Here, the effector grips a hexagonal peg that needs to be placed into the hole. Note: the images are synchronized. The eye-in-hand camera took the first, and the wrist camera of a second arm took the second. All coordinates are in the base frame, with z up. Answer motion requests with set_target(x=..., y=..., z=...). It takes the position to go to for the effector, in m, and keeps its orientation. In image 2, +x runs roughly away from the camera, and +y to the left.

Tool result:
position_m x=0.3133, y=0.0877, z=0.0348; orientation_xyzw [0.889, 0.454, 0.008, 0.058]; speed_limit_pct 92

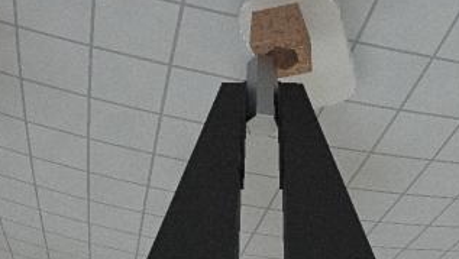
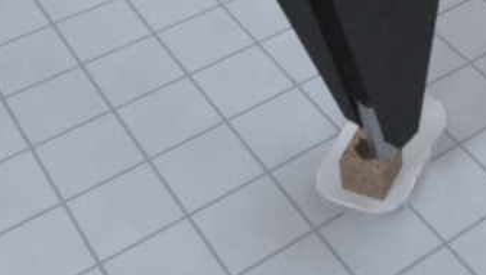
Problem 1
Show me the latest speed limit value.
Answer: 92%
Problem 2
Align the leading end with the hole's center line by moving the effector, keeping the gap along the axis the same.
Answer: set_target(x=0.3162, y=0.0926, z=0.0348)
